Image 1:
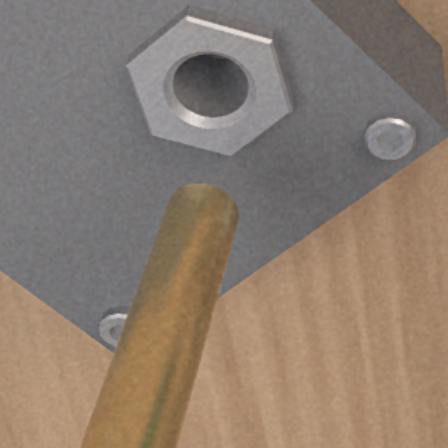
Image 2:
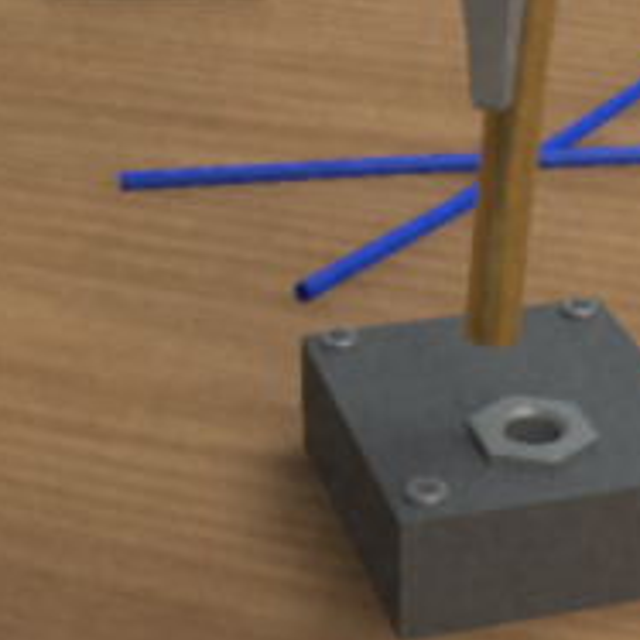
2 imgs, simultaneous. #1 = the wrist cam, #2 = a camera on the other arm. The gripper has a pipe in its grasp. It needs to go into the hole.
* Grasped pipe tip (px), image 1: (203, 212)
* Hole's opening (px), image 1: (209, 90)
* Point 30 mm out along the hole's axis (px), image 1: (177, 255)
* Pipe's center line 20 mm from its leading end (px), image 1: (164, 335)
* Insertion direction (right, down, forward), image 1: [0.00, -0.52, 0.85]
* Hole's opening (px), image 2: (532, 425)
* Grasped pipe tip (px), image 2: (490, 336)
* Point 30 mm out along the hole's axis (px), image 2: (543, 249)
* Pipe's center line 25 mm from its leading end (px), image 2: (506, 180)
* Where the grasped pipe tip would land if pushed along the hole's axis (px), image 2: (487, 415)
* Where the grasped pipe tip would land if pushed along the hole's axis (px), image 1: (215, 141)
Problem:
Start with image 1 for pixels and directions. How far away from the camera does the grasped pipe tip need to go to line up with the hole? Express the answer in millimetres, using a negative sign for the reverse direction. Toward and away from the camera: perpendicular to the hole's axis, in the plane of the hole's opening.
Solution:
-7.3
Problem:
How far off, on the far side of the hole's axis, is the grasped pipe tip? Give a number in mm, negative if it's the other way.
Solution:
7.3
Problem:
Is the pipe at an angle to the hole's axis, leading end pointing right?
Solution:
Yes
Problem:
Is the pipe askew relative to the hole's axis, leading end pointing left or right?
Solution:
Right
